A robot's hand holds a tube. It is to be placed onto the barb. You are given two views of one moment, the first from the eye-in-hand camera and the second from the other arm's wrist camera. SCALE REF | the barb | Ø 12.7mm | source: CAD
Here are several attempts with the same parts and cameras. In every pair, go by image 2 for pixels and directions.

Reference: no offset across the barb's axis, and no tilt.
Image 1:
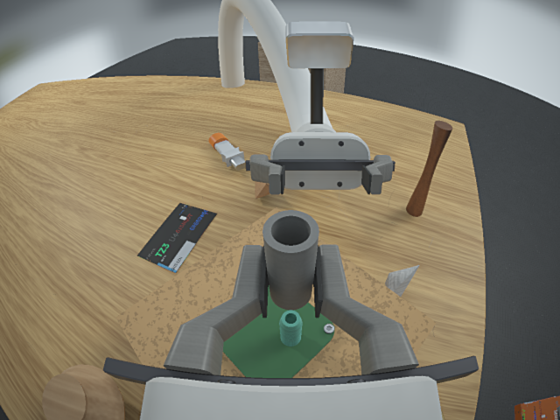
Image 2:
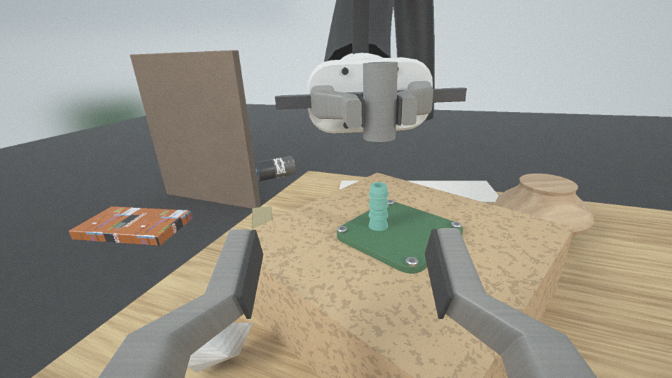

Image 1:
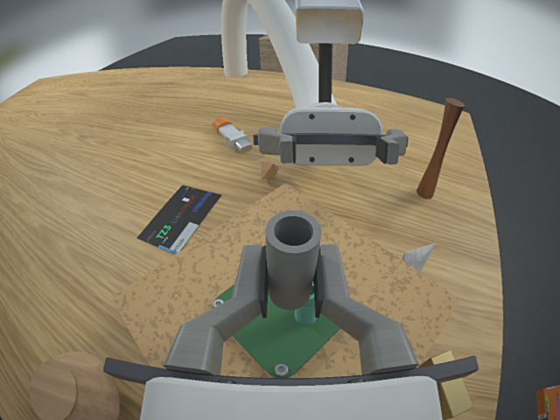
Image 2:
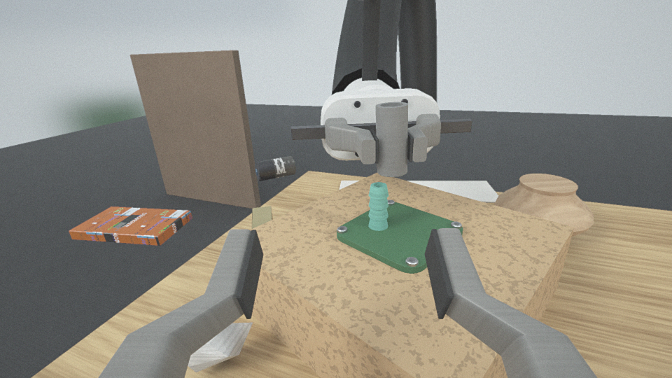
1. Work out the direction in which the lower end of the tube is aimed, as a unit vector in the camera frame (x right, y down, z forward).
[0.08, 0.91, 0.40]

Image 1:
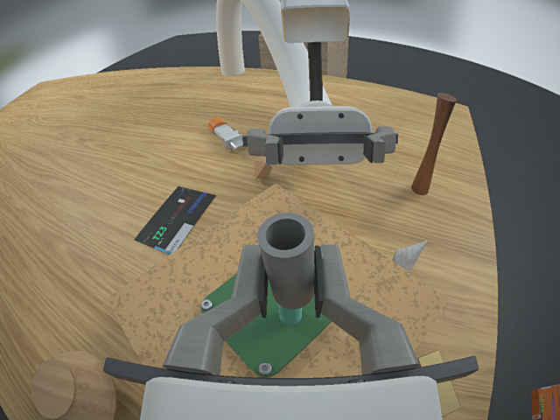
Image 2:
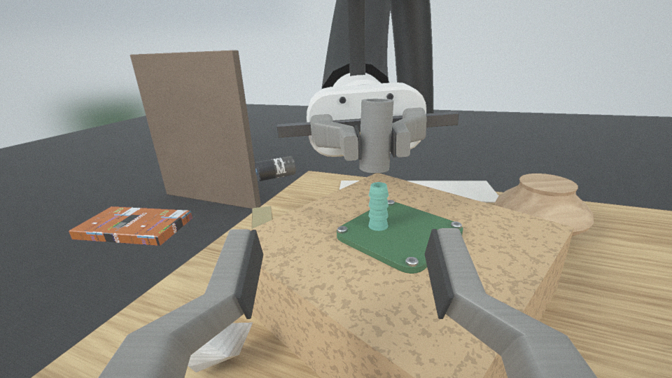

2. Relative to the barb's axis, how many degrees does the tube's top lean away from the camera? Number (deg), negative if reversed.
2

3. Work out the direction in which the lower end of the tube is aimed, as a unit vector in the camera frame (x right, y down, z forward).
[0.00, 0.93, 0.37]

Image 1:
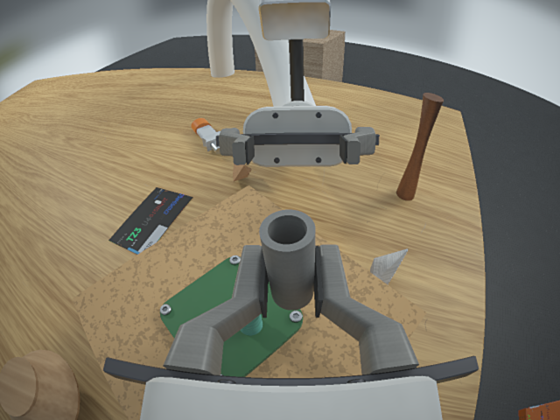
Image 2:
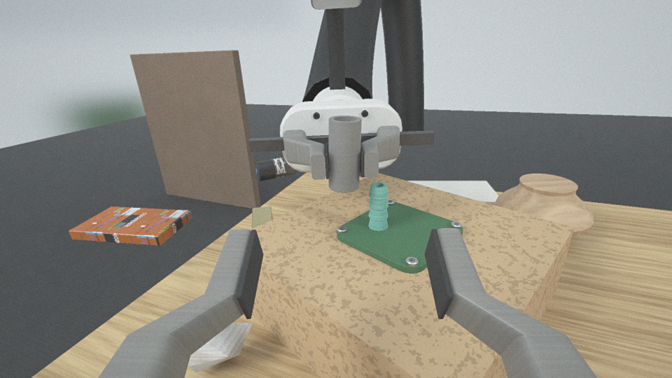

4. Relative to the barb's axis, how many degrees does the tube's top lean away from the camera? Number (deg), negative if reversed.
-1

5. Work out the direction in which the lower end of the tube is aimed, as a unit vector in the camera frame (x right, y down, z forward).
[-0.01, 0.91, 0.41]

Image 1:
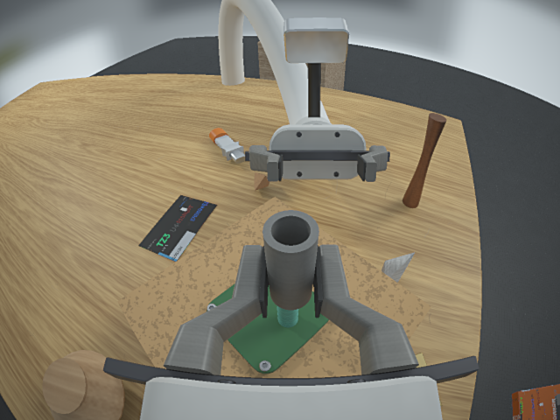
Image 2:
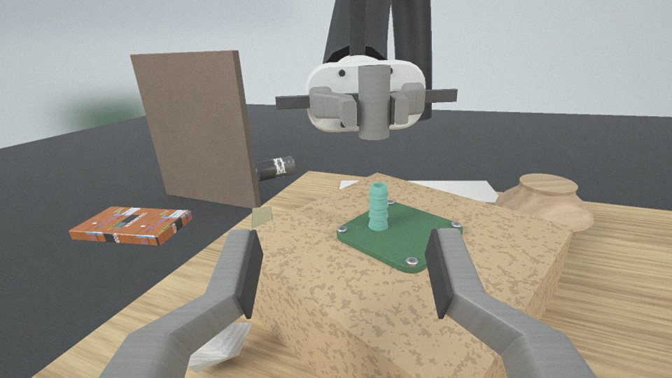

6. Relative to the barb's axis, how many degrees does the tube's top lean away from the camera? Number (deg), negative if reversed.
0

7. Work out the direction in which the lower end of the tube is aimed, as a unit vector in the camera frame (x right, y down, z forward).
[0.04, 0.92, 0.40]
